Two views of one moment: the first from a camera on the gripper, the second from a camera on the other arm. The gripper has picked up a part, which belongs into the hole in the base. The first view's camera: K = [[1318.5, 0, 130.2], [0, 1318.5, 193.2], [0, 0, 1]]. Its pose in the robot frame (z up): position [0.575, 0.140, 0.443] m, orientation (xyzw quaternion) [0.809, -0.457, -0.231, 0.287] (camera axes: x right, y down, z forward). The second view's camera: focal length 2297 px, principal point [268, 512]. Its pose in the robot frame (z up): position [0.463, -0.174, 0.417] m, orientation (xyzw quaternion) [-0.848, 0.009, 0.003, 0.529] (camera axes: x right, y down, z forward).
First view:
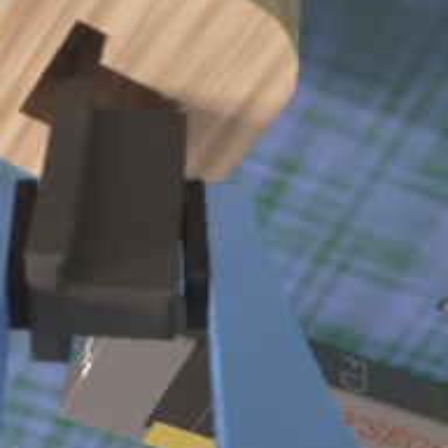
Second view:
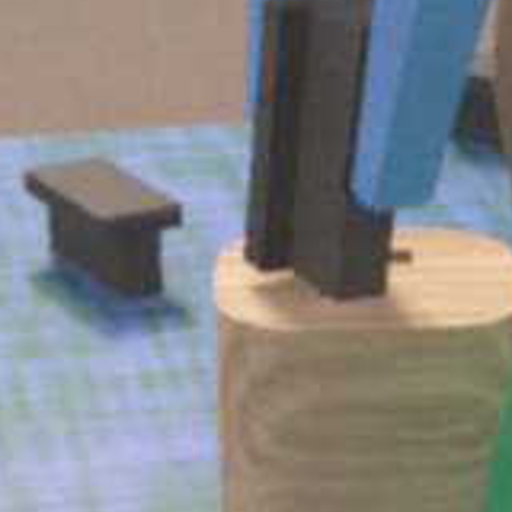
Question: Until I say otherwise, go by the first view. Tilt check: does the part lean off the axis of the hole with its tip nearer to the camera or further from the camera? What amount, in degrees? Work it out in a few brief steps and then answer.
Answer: If it were straight, the part would be seen about 41° from end-on
It's seen about 36° from end-on
Its back end leans 41 - 36 = 5° nearer to the camera, so its tip points further from the camera
Final answer: 5° further
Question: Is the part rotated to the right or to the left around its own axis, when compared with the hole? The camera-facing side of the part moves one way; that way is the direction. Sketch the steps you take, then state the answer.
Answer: Across its tip, its midline runs from [70, 127] to [179, 131]
Matched to the hole, that would run from [76, 105] to [172, 153]
So it's rolled about 29° to the left
Final answer: left
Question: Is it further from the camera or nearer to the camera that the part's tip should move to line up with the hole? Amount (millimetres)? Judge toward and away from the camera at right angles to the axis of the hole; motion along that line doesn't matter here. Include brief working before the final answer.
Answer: The first view: tip at [124, 129], hole at [106, 96]
The second view: tip at [327, 280], hole at [349, 273]
Let g be the gap along the axis, d the offset away from the first view's camera, and s the offset to the right in the first view
s ≈ 3.0 mm
In the first view it looks 3.7 mm out along the axis: 0.63 g + 0.77 d - 0.01 s = 3.7
In the second view it looks -0.9 mm out along the axis: 0.94 g - 0.13 d - 0.32 s = -0.9
Solving: g = 0.7 mm, d = 4.3 mm
Final answer: 4.3 mm nearer
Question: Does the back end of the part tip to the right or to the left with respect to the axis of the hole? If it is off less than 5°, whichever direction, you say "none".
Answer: none
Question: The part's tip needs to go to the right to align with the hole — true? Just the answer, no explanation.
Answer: no
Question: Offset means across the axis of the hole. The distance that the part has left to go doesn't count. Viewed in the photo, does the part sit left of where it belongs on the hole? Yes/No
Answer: No
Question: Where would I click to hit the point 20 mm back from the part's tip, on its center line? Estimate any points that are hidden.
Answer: [112, 229]
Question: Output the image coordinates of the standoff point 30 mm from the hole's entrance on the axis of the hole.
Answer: [72, 267]
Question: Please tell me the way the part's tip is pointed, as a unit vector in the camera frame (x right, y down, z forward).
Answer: [0.07, -0.62, 0.78]
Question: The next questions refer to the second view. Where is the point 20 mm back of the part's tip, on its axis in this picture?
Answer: [342, 127]
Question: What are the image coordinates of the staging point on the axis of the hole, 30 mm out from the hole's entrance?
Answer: [349, 43]
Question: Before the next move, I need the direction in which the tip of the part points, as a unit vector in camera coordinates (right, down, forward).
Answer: [-0.08, 0.90, 0.43]
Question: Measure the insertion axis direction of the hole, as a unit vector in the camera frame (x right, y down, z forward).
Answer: [0.01, 0.90, 0.44]
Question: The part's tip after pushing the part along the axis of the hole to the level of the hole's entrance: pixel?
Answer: [327, 285]
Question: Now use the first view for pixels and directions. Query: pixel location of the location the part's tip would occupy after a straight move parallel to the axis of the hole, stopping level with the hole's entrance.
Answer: [125, 126]
